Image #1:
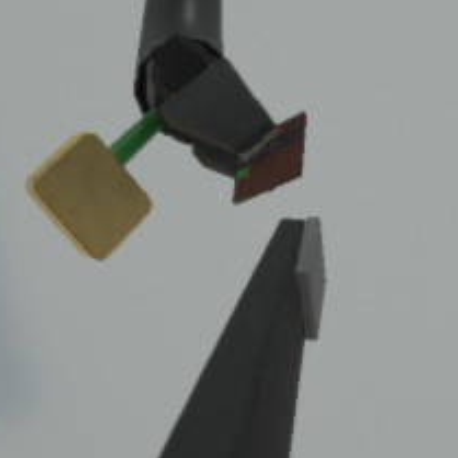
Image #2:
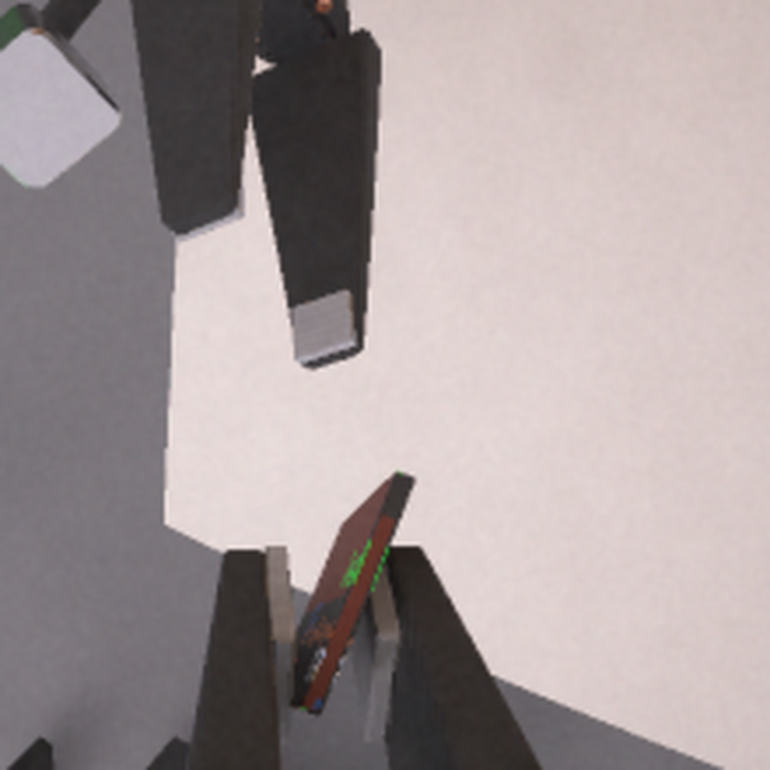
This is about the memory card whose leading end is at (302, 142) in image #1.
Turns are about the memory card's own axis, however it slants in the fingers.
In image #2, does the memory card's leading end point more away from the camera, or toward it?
Away
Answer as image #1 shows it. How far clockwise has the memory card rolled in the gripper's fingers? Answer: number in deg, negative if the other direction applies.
-24
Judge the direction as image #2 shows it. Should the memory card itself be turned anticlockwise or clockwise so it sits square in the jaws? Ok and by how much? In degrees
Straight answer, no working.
24° anticlockwise
